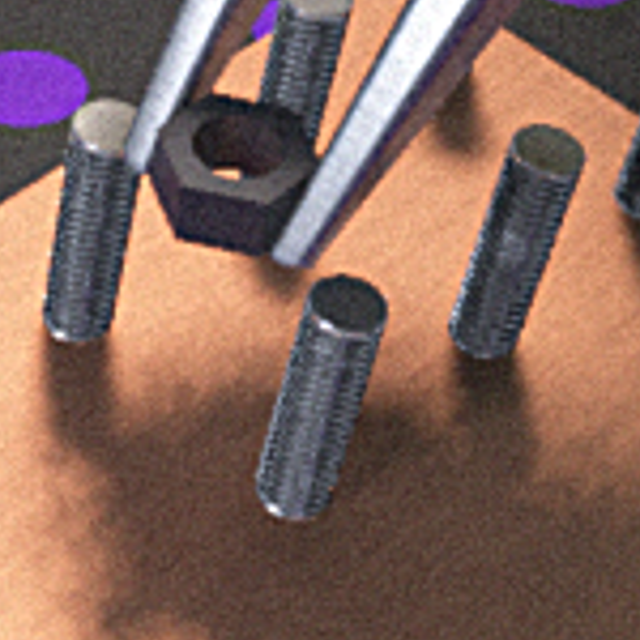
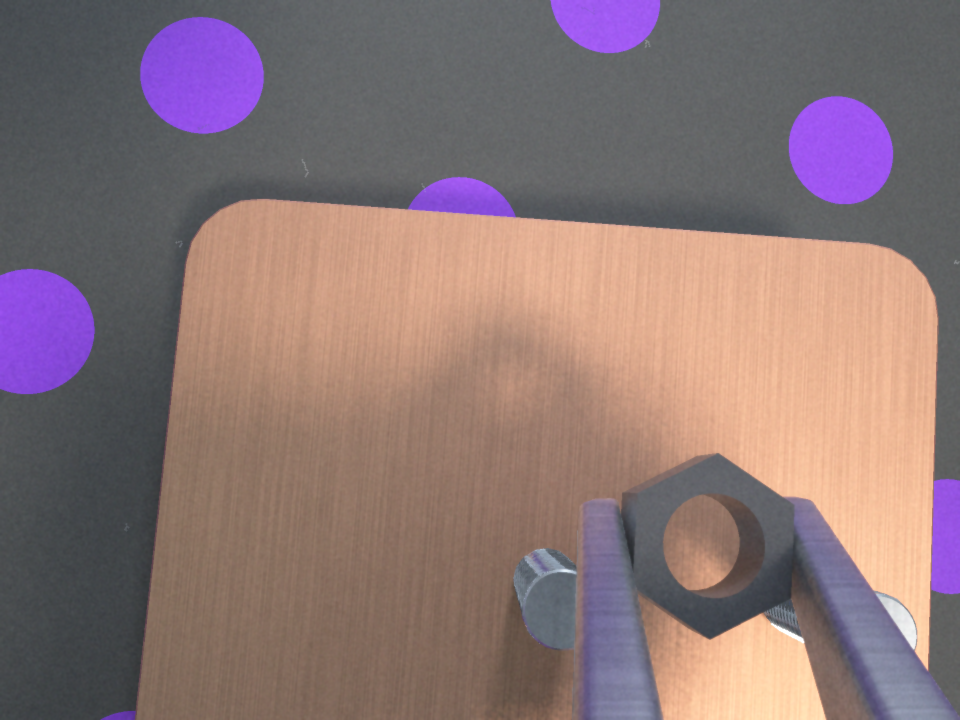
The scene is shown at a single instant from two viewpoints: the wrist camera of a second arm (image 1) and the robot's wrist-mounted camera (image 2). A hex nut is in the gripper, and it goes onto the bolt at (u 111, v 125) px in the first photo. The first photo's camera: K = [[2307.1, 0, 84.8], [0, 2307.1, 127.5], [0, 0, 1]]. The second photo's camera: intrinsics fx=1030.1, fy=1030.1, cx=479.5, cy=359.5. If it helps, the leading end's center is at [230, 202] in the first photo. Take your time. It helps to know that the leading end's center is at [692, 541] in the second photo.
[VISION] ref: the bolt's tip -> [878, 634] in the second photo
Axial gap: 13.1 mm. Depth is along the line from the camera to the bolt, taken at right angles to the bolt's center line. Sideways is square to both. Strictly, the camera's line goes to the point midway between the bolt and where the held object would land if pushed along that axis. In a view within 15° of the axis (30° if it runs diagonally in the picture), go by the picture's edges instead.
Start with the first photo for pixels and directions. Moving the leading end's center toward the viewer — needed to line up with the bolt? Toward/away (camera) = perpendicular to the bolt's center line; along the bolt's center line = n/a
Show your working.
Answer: The first photo: leading end at [230, 202], bolt at [111, 125]
The second photo: leading end at [692, 541], bolt at [878, 634]
Let g be the gap along the axis, d the offset away from the first photo's camera, and s the offset to the right in the first photo
s ≈ 15.3 mm
In the first photo it looks -6.1 mm out along the axis: 0.73 g + 0.68 d - 0.03 s = -6.1
In the second photo it looks -1.8 mm across the axis (down is positive): 0.62 d + 0.79 s = -1.8
Solving: g = 13.1 mm, d = -22.4 mm
Final answer: no
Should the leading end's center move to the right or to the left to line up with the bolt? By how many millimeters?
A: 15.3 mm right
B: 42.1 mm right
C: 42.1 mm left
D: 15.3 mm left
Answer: D
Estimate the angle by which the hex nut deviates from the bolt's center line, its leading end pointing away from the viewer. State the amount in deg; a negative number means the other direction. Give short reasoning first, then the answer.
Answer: Leading end at [230, 202]
10 mm back along its center line: [240, 135]
If it were straight, that would be at [245, 137]
The difference has a component of 0.9 px away from the viewer
At about 6.26 px/mm, that's 0.9 / 6.26 = 0.1 mm
Its tail end leans asin(0.1 / 10) = 1° that way, so its leading end points toward the viewer
Final answer: -1
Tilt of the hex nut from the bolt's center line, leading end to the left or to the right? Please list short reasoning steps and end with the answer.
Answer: Leading end at [230, 202]
10 mm back along its center line: [240, 135]
If it were straight, that would be at [245, 137]
The difference has a component of 5.2 px to the left
At about 9.29 px/mm, that's 5.2 / 9.29 = 0.6 mm
Its tail end leans asin(0.6 / 10) = 3° that way, so its leading end points to the right
Final answer: right
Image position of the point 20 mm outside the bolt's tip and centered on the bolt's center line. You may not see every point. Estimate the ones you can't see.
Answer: [133, 1]
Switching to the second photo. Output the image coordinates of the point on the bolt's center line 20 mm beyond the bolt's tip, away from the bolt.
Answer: [954, 665]
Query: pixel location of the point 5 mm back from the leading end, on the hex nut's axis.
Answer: [704, 543]
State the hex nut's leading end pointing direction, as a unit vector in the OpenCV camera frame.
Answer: [-0.05, 0.13, 0.99]
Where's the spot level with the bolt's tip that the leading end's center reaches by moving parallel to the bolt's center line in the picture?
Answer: [670, 534]
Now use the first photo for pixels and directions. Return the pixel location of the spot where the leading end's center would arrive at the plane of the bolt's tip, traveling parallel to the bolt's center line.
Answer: [211, 282]
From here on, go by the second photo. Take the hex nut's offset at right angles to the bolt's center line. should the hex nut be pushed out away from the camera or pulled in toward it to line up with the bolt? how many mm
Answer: pushed out away from the camera, 27.2 mm
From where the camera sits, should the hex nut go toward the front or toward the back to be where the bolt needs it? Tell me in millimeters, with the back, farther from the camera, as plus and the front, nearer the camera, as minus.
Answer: +27.2 mm
